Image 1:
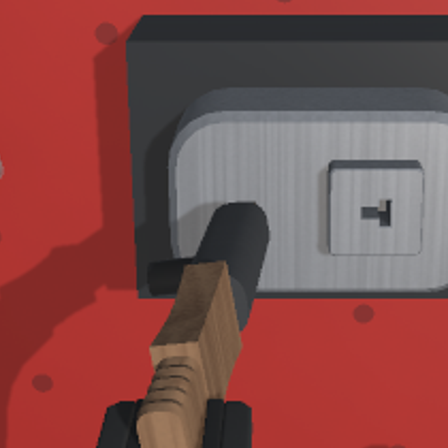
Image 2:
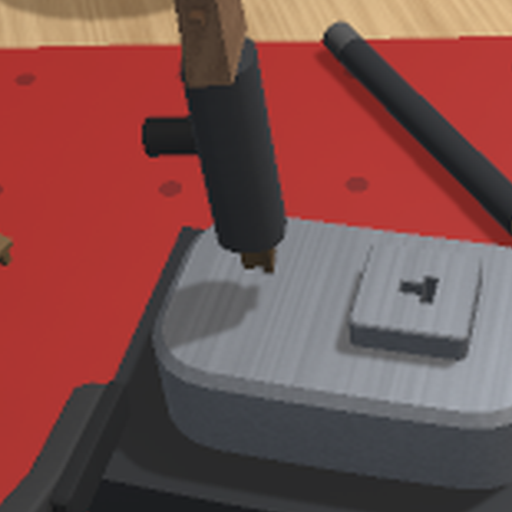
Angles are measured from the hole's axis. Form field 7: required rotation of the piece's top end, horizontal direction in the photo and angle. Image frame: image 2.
Right, 4°

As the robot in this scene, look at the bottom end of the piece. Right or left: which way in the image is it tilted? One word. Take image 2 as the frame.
right

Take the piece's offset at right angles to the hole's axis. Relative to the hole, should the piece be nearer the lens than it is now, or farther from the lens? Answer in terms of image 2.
Nearer

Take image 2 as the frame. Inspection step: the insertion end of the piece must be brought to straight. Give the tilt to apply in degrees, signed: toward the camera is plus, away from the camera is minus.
-3°

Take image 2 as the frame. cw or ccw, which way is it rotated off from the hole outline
ccw

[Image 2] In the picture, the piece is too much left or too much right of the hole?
Too much left
